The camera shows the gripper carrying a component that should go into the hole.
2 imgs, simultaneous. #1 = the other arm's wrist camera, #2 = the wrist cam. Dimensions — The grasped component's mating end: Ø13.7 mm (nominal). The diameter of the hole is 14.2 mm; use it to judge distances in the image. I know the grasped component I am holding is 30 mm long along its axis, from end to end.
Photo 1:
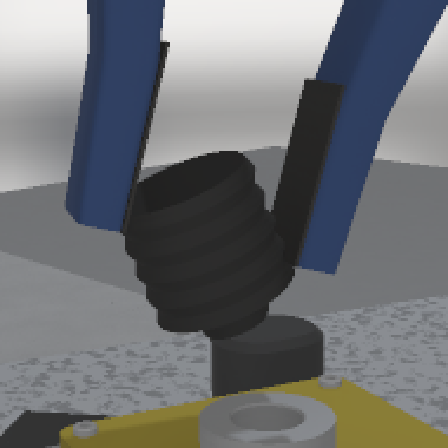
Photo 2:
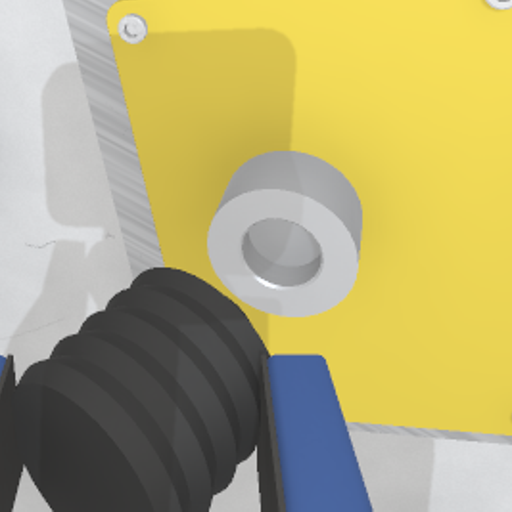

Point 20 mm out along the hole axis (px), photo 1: (266, 319)
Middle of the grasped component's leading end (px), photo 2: (221, 327)
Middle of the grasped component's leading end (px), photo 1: (236, 321)

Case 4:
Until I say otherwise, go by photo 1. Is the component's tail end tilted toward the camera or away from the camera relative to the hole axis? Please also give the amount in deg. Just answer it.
8° toward

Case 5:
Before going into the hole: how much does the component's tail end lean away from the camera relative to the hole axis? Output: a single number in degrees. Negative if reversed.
-8
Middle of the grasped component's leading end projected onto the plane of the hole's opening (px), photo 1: (238, 419)
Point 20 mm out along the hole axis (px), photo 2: (259, 336)

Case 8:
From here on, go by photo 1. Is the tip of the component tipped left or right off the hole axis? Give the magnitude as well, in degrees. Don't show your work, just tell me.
20° right

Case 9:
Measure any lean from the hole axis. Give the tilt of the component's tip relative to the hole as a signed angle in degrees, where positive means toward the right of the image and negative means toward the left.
+20°
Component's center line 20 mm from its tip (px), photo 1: (198, 230)

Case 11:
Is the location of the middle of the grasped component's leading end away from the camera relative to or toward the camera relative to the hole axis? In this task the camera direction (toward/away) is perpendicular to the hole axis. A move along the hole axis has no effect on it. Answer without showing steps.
Toward

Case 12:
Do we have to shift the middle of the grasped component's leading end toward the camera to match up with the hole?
No

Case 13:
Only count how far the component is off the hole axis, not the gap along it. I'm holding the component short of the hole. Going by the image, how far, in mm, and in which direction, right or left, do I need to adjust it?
6 mm, right

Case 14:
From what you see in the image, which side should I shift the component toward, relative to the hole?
The right
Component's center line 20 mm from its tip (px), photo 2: (134, 419)
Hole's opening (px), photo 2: (280, 255)
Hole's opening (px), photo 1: (267, 416)
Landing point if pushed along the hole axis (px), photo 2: (248, 247)
